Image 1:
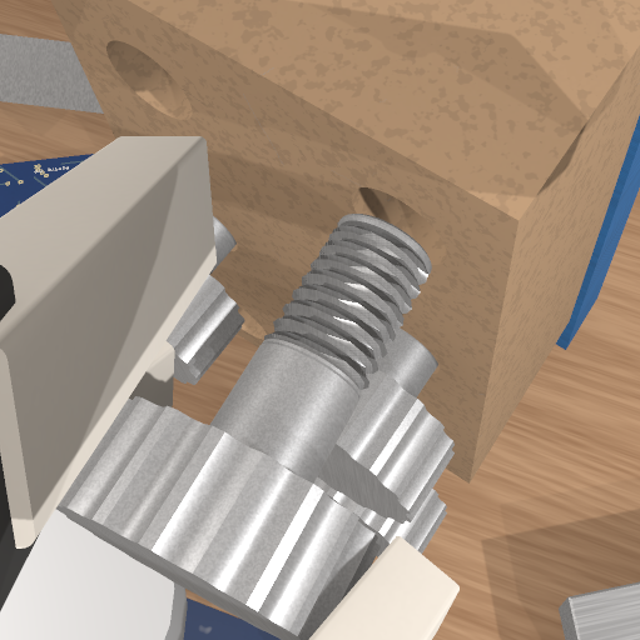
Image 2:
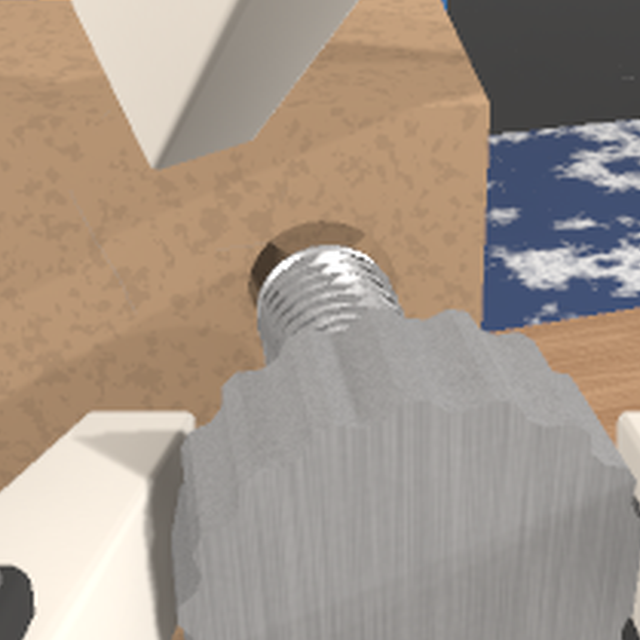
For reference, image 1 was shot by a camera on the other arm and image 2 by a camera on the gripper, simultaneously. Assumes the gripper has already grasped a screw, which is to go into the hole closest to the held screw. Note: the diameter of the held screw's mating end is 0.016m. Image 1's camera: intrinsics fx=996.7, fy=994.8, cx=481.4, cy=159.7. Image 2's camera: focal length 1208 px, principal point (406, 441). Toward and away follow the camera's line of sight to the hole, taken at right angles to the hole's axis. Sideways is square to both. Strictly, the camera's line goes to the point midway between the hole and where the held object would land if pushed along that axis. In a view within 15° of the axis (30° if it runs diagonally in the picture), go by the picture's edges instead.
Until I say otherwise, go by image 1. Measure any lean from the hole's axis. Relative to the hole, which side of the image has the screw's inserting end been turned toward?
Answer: Left
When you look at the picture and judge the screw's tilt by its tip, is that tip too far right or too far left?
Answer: The tip is too far left.
